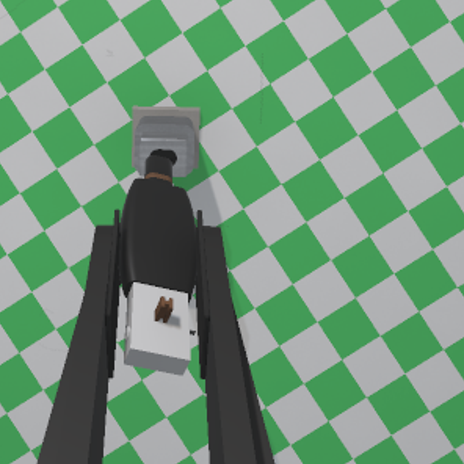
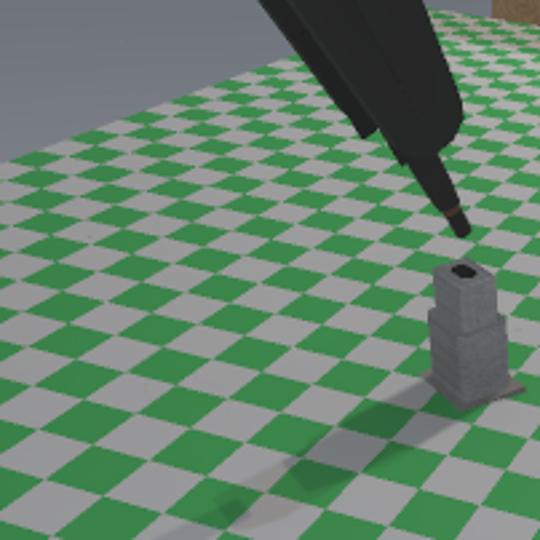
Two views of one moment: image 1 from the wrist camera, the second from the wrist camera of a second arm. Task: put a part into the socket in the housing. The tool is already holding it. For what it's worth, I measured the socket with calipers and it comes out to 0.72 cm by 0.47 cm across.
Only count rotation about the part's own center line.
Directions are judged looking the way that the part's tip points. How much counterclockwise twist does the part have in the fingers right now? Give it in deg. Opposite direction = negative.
-16
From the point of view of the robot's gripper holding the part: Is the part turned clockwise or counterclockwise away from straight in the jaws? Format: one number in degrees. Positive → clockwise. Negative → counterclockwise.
16
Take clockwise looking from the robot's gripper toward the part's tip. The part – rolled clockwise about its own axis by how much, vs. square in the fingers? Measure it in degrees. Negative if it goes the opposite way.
16
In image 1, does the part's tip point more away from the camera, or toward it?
Away
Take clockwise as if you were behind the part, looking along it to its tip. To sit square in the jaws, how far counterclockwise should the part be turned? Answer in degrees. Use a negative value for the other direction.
16
